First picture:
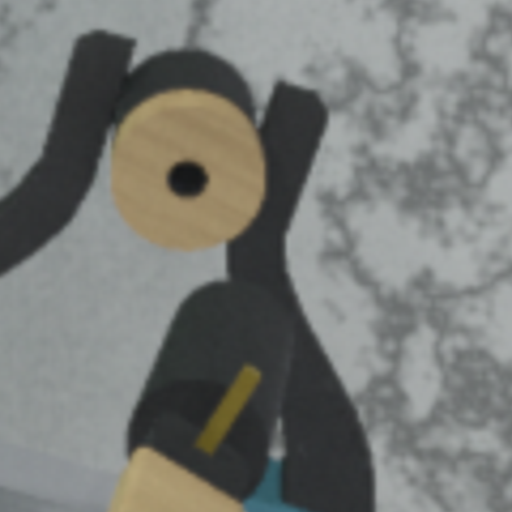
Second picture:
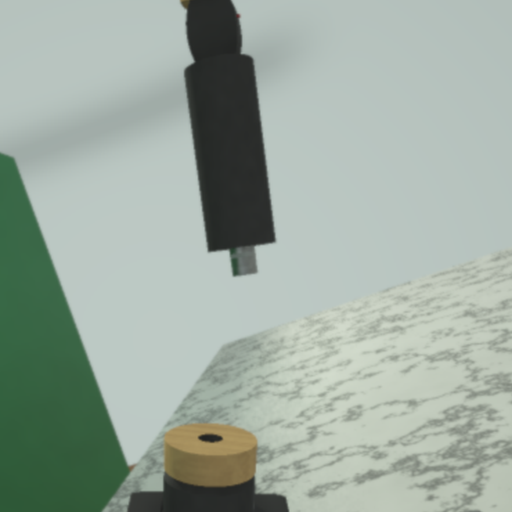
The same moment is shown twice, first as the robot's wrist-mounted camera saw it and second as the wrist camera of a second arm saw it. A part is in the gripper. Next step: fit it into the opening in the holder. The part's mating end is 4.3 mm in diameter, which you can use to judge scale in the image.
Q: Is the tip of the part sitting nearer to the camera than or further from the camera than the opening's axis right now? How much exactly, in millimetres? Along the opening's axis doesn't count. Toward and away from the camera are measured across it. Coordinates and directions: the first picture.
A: 3.9 mm further
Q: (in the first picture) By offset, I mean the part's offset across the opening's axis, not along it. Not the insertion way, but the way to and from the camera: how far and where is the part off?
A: 3.9 mm too far from the camera
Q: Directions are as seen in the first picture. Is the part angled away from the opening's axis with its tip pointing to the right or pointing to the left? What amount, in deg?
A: 7° right
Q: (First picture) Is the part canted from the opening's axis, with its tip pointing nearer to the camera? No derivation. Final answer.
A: no
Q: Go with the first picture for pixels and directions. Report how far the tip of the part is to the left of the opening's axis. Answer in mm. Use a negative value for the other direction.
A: -3.8
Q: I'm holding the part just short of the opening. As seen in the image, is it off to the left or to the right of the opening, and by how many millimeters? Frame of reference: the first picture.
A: To the right, 3.8 mm
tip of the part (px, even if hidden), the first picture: (236, 323)
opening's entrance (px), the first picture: (187, 179)
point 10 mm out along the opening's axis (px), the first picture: (189, 212)
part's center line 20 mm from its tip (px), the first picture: (215, 389)
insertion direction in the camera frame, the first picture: [0.09, -0.33, 0.94]
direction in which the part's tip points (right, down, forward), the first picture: [0.23, -0.20, 0.95]
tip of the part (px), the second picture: (245, 274)
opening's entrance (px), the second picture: (210, 438)
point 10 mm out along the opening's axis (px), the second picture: (212, 385)
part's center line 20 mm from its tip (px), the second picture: (229, 155)
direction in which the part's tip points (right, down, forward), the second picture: [0.14, 0.99, 0.10]
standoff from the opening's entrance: 30.2 mm
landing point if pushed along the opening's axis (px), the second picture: (238, 443)
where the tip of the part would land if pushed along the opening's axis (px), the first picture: (224, 210)
